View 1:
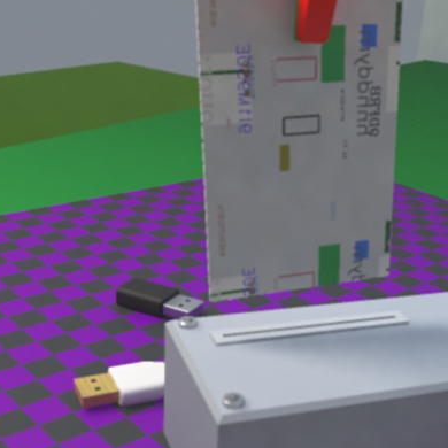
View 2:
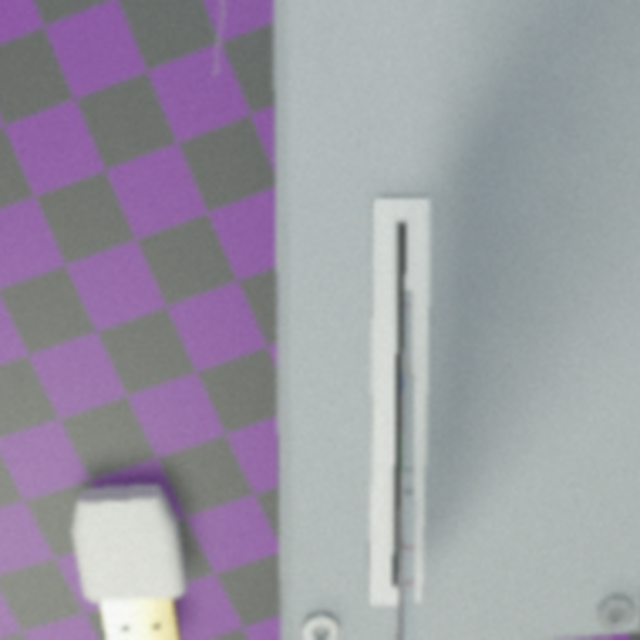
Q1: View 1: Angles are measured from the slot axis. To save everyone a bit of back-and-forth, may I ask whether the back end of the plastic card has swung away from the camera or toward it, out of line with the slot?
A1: Away
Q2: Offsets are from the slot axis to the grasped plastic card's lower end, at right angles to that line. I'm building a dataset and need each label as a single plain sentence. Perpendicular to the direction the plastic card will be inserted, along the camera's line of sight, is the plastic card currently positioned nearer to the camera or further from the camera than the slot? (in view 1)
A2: It is positioned nearer to the camera.
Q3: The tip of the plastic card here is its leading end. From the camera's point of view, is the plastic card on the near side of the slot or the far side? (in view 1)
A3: The near side.
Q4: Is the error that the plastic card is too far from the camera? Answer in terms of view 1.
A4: No
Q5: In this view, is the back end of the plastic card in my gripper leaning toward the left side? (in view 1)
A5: Yes
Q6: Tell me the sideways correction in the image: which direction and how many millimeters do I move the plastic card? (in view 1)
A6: Right, 4.0 mm
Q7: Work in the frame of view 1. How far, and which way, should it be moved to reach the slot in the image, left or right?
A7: 4.0 mm right
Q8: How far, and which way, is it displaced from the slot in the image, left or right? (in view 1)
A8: 4.0 mm left
